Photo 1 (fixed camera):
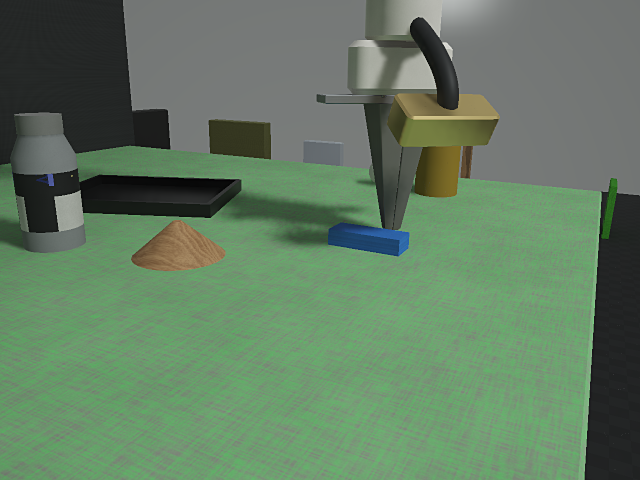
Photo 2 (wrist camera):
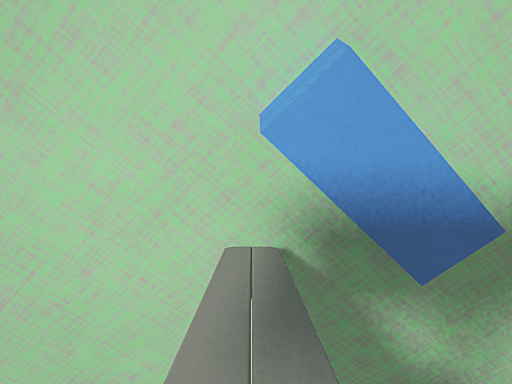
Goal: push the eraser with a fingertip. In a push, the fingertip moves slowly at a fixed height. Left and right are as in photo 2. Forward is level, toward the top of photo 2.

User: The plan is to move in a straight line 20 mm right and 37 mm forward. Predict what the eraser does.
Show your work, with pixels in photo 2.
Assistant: The push goes from (251, 254) to (341, 114).
In photo 2, it goes mostly up.
The center of mass is at (383, 173). Projected to the push's height, it's at (380, 170).
The push's line passes left of the center of mass.
Pushing up, left of the center of mass, turns it clockwise.
Answer: It slides, and turns clockwise by about 35° (seen from above).

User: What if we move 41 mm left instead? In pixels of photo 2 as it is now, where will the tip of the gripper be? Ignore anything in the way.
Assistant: (96, 254)

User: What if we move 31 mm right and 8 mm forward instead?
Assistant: (372, 226)
